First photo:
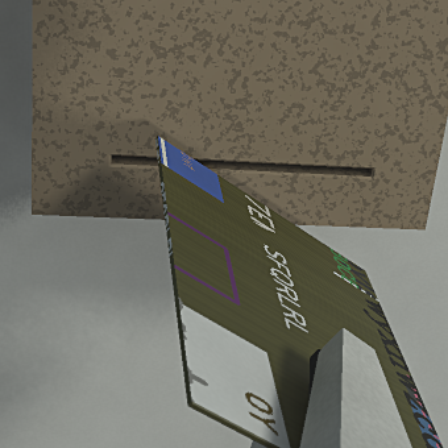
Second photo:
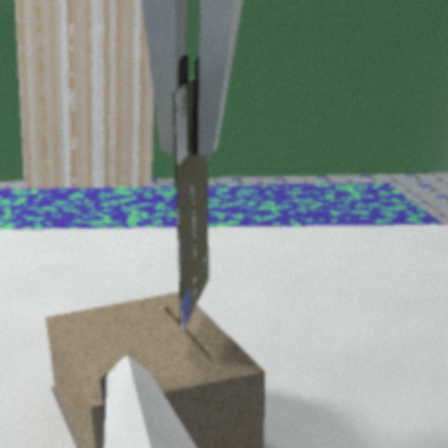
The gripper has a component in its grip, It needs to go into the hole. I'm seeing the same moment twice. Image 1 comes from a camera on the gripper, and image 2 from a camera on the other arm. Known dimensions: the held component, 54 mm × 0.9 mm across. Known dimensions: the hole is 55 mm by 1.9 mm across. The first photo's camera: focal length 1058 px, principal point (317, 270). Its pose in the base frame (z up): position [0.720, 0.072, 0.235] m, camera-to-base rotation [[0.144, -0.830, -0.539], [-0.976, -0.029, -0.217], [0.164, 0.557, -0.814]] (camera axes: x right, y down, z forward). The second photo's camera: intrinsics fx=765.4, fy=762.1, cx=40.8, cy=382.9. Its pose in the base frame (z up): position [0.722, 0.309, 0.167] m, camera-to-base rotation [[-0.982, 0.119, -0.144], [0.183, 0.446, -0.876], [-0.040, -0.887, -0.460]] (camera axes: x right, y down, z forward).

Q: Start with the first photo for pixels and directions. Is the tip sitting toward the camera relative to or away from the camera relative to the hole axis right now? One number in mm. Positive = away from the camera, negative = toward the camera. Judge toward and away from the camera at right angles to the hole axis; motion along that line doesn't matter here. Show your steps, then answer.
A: The first photo: tip at (265, 208), hole at (245, 167)
The second photo: tip at (195, 304), hole at (188, 331)
Let g be the gap along the axis, d the offset away from the first photo's camera, and s the offset to the right in the first photo
s ≈ 1.7 mm
In the first photo it looks 9.1 mm out along the axis: 0.41 g + 0.91 d - 0.01 s = 9.1
In the second photo it looks 10.6 mm out along the axis: 0.9 g + 0.28 d + 0.32 s = 10.6
Solving: g = 9.4 mm, d = 5.8 mm
So: 5.8

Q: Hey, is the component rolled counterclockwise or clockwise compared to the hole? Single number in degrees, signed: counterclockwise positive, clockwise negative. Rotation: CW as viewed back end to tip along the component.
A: -32
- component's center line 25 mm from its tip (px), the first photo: (284, 268)
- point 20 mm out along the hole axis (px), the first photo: (257, 208)
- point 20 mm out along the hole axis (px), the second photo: (186, 285)
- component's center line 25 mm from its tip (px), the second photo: (194, 245)
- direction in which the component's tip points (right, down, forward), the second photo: [0.12, 0.88, 0.47]
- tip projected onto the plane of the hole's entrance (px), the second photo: (196, 326)
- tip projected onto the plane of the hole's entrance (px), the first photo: (259, 188)

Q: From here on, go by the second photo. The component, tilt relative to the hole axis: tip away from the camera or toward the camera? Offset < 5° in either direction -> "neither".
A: neither
